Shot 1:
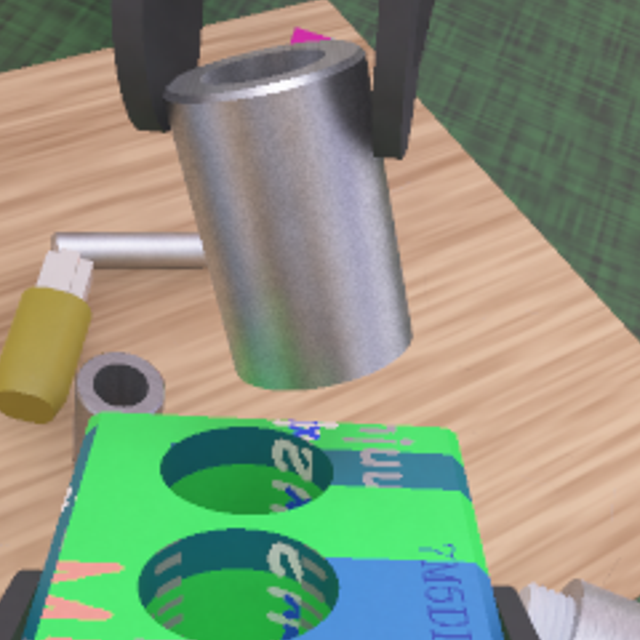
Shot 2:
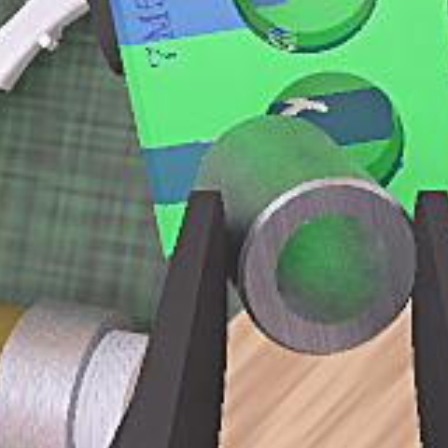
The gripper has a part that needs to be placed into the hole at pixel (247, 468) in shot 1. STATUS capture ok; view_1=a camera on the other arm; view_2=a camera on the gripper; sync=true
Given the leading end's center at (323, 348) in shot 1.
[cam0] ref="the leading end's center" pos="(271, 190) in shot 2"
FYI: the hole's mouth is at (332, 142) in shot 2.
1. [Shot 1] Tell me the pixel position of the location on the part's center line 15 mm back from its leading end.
(294, 213)
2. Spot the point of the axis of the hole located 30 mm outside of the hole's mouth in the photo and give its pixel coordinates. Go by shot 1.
(251, 210)
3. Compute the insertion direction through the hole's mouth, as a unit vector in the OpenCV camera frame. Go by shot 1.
[-0.08, 0.80, 0.59]
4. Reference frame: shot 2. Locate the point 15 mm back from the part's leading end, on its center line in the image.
(300, 227)
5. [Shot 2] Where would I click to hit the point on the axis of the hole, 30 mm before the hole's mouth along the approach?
(335, 212)
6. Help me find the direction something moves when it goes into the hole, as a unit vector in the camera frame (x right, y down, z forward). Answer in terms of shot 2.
[-0.06, -0.29, 0.96]
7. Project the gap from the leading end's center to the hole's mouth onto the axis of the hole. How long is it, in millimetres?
15.0 mm
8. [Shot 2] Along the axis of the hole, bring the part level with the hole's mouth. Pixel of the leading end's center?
(275, 157)
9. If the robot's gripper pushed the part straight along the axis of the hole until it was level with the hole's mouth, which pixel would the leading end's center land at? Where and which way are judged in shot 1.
(316, 467)
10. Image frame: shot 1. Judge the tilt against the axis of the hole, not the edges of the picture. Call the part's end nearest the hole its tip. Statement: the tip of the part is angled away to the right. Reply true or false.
true
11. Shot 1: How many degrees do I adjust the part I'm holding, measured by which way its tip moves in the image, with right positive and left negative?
-15°
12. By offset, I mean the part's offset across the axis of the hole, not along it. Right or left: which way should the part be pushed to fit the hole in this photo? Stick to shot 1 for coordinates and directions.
It should be pushed to the left.
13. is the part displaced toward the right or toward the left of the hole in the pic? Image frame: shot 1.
toward the right
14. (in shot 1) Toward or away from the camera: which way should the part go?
Toward the camera
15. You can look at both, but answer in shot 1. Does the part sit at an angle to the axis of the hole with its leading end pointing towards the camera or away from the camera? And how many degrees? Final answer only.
2 degrees towards
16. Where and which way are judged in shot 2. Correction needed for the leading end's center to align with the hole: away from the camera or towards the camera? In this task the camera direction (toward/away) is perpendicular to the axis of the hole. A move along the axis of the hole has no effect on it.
towards
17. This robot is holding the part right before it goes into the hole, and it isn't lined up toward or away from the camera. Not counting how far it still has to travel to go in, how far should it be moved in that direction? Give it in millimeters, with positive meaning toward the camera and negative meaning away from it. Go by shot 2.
+2.5 mm
